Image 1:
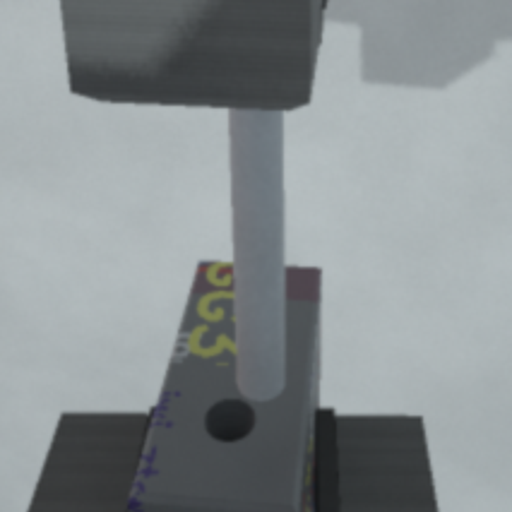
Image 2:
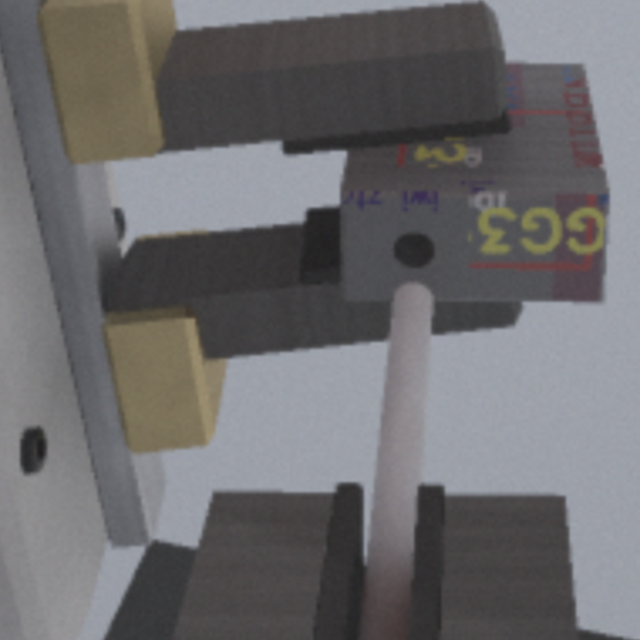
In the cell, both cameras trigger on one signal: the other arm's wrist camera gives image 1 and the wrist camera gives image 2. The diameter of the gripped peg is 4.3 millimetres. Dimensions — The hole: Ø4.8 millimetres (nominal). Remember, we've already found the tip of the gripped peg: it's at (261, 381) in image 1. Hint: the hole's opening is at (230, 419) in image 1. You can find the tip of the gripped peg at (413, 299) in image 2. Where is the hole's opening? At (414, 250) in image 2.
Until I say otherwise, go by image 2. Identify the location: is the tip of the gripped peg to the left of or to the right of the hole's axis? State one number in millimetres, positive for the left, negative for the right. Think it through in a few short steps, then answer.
Leading end at (413, 299), hole at (414, 250)
Gap along the axis ≈ 4.9 mm
Pushed straight in, it lands at (415, 272)
Its miss has a component of 2.9 px to the right
Scale that way ≈ 8.85 px/mm
Offset = 2.9 / 8.85 = 0.3 mm
Answer: -0.3
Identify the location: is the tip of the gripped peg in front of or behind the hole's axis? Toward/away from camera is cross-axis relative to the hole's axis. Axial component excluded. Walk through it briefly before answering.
Image 2: leading end at (413, 299), hole at (414, 250)
Image 1: leading end at (261, 381), hole at (230, 419)
Let g be the gap along the axis, d the offset away from image 2's camera, and s the offset to the right in image 2
s ≈ 0.3 mm
In image 2 it looks 5.2 mm out along the axis: 0.56 g + 0.83 d = 5.2
In image 1 it looks 2.9 mm out along the axis: 0.66 g - 0.2 d + 0.73 s = 2.9
Solving: g = 4.9 mm, d = 2.9 mm
Answer: behind
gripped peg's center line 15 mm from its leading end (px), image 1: (258, 245)
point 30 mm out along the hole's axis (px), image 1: (219, 140)
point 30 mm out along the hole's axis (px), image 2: (397, 446)
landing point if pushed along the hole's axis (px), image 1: (262, 421)
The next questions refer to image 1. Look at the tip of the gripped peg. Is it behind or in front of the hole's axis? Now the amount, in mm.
in front, 0.4 mm
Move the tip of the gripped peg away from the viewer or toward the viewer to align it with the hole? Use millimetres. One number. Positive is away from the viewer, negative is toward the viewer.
0.4
